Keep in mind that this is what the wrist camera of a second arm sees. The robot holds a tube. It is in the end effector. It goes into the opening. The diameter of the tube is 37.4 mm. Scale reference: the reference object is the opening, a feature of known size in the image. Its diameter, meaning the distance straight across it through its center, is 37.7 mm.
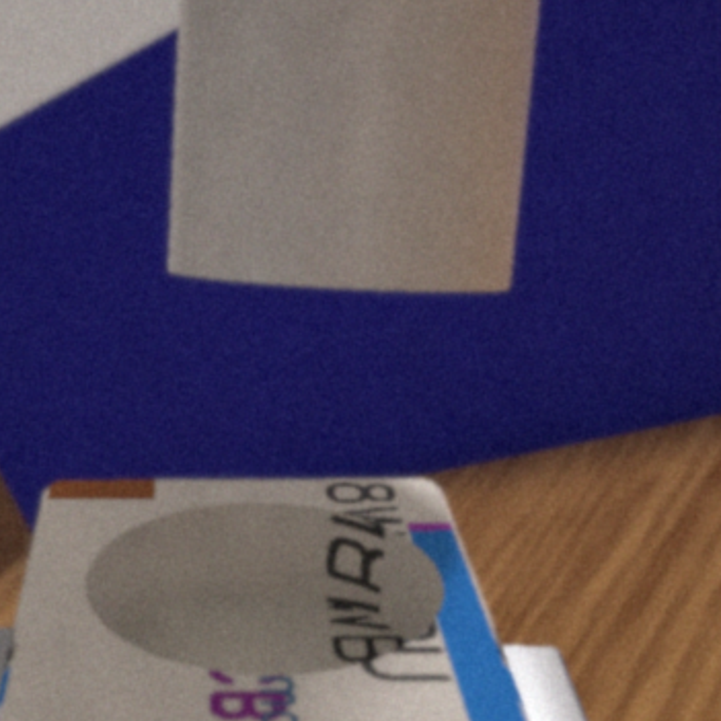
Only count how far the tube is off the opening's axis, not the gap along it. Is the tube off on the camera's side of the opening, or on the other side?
the other side
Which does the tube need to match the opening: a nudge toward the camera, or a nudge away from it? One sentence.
It needs a nudge toward the camera.
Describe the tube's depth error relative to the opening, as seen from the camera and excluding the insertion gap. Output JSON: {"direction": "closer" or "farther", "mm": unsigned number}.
{"direction": "farther", "mm": 22.2}
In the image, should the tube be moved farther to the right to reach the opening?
No
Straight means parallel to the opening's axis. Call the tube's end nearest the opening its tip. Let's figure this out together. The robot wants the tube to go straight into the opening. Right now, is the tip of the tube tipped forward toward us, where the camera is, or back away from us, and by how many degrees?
Forward toward us, 13 degrees.
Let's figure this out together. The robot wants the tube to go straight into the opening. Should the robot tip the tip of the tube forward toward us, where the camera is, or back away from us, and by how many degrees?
Back away from us, 13 degrees.
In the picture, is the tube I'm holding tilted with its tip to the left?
Yes
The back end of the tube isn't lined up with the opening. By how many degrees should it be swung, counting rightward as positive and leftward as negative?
-2°
